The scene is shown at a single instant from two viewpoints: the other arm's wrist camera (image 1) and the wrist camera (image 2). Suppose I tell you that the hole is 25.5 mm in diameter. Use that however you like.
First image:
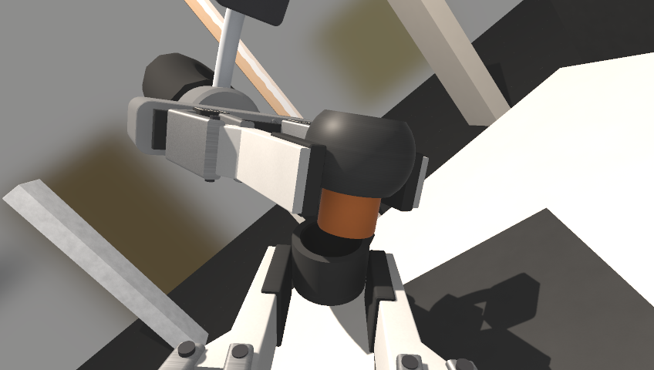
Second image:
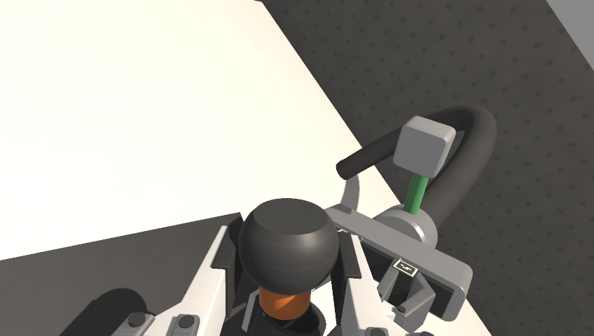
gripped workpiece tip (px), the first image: (345, 228)
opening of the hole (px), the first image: (331, 236)
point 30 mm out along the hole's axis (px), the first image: (334, 174)
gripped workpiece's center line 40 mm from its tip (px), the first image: (361, 136)
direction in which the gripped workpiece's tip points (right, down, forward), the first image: [-0.15, 0.97, 0.20]
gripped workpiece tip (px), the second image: (284, 300)
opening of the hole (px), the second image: (293, 312)
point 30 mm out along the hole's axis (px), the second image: (313, 258)
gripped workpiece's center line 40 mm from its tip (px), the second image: (289, 230)
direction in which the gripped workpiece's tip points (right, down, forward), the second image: [-0.07, 0.93, 0.35]
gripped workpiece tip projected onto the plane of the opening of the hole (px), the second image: (282, 307)
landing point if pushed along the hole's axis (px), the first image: (345, 235)
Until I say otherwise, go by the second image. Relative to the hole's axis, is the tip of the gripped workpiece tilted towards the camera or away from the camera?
away
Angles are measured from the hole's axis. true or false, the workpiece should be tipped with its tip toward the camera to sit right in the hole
true
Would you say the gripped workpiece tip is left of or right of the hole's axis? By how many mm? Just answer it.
left, 6.2 mm
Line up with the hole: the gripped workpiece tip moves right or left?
right
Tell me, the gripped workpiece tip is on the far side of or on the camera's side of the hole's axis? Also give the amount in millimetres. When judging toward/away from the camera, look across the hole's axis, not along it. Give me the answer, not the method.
far side, 0.8 mm
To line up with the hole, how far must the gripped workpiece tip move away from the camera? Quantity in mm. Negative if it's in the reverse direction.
-0.8
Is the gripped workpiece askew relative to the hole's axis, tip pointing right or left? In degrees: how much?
right, 12°
